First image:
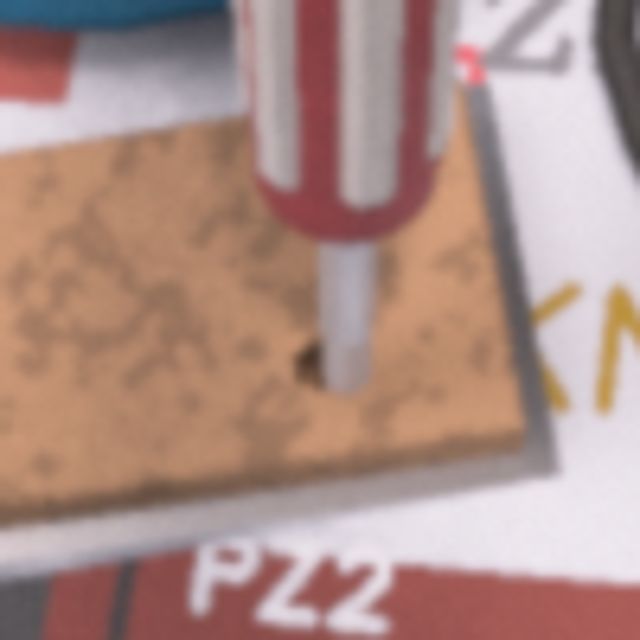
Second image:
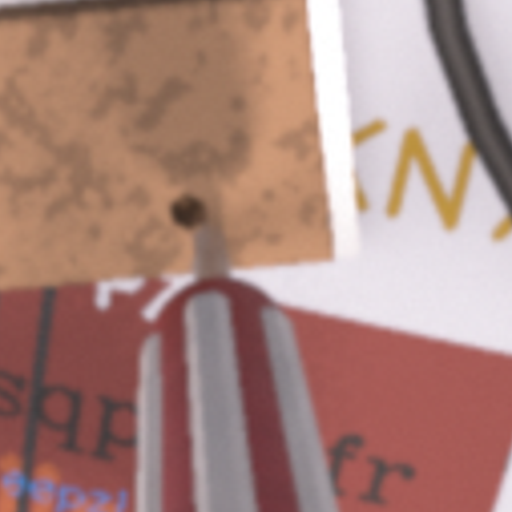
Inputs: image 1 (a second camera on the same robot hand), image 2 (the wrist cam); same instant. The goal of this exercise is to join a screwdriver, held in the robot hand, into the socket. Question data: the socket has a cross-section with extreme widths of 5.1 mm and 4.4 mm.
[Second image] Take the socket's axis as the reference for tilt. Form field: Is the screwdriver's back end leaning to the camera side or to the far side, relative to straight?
The back end leans 8° to the camera side.
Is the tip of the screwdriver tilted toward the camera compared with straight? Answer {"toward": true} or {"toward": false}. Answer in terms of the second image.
{"toward": false}
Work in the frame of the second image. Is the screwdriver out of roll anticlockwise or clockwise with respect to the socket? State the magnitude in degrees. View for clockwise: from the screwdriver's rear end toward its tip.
Unclear from this view: somewhere between 19° clockwise and 9° anticlockwise. A closer look or another angle would help.
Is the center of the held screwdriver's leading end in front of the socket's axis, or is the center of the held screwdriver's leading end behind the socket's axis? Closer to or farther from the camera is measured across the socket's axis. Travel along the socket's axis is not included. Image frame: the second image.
Behind
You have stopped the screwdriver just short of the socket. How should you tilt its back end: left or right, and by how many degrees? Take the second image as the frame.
Left, 4°
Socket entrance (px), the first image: (317, 365)
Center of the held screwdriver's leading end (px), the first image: (346, 374)
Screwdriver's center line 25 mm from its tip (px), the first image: (346, 237)
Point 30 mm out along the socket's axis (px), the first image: (284, 247)
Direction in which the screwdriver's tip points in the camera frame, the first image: [0.00, 0.61, 0.79]
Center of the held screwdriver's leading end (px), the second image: (209, 241)
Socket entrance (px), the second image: (187, 212)
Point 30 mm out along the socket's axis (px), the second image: (169, 323)
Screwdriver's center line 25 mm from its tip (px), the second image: (216, 307)
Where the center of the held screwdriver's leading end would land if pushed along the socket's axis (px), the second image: (210, 229)
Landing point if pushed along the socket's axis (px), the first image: (349, 387)
